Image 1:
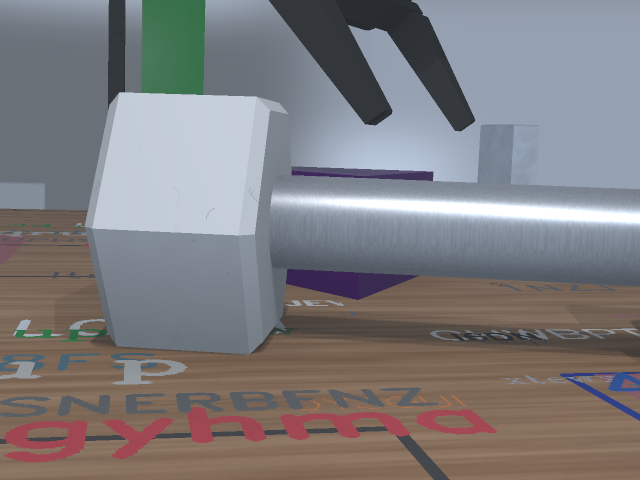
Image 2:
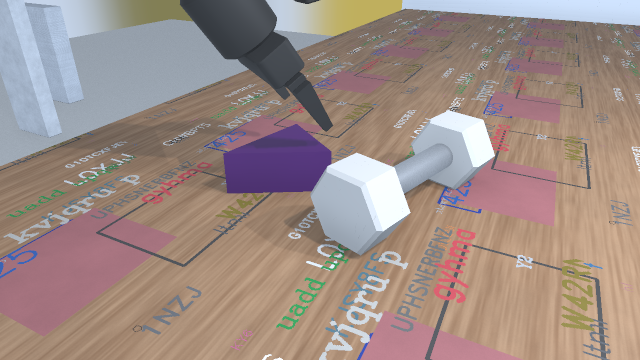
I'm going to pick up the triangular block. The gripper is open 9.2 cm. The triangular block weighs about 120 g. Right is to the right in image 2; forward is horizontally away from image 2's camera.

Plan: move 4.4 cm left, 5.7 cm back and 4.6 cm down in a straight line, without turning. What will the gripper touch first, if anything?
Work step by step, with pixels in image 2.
Path of the gripper's tip: (305, 111) to (255, 180)
Height above the table: 5.9 cm to 1.3 cm
Nothing is in the way.
Answer: Nothing
